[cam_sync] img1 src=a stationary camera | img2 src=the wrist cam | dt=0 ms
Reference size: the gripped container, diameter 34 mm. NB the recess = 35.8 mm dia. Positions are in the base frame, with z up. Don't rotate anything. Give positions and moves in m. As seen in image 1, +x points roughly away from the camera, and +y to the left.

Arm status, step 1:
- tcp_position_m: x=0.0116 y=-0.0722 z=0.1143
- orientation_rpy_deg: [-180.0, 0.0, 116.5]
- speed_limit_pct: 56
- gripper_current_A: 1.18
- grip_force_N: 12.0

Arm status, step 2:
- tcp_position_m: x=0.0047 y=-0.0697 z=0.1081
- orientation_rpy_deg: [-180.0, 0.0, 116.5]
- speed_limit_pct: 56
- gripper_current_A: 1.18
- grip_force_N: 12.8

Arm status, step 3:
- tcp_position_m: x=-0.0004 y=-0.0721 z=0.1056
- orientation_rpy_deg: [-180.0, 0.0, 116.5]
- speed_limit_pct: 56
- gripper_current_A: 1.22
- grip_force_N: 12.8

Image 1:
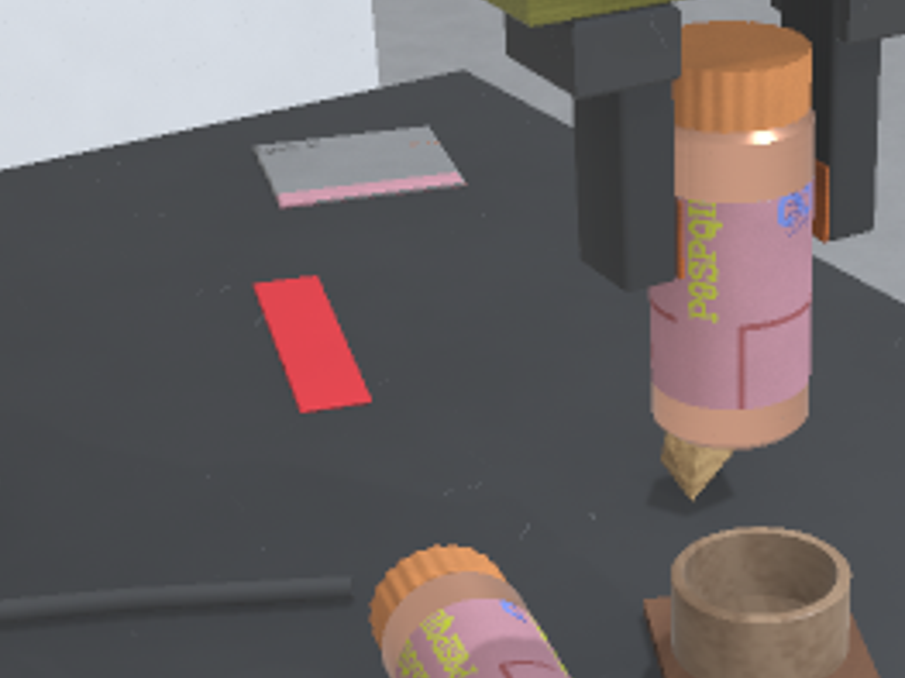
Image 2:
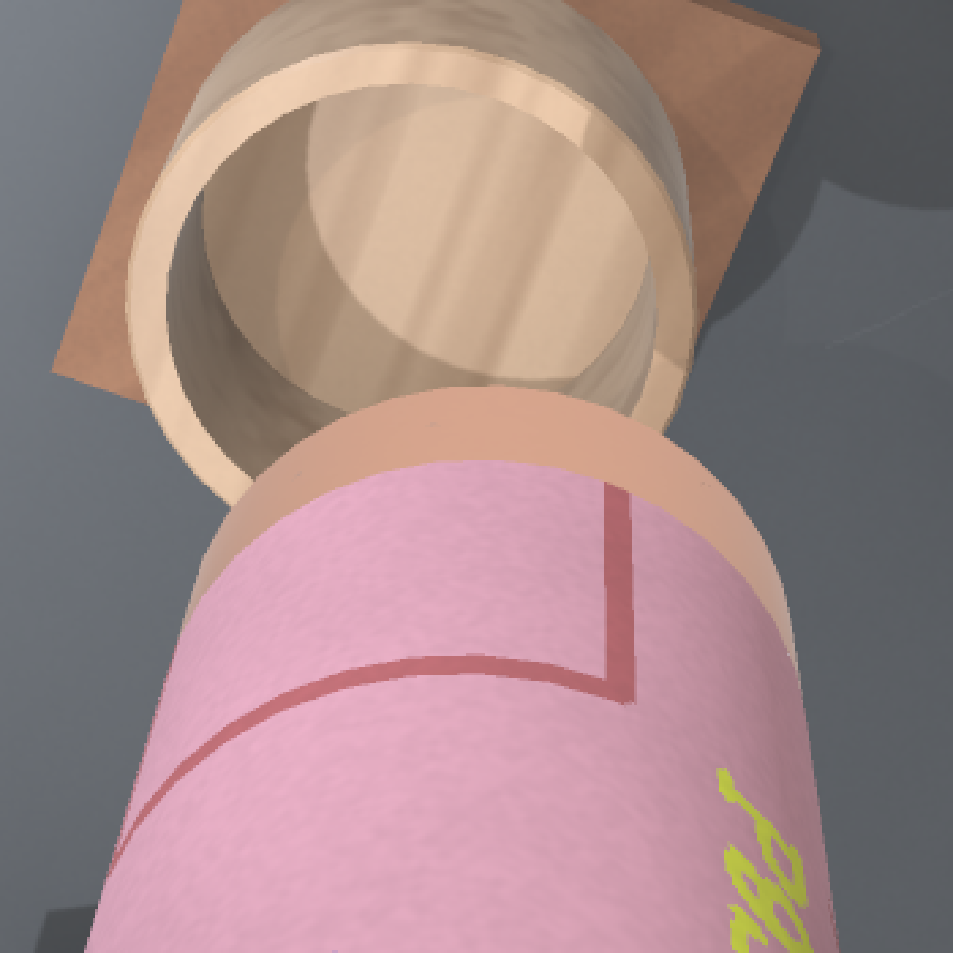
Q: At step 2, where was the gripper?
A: x=0.0047 y=-0.0697 z=0.1081
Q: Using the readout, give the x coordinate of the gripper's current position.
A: -0.0004 m
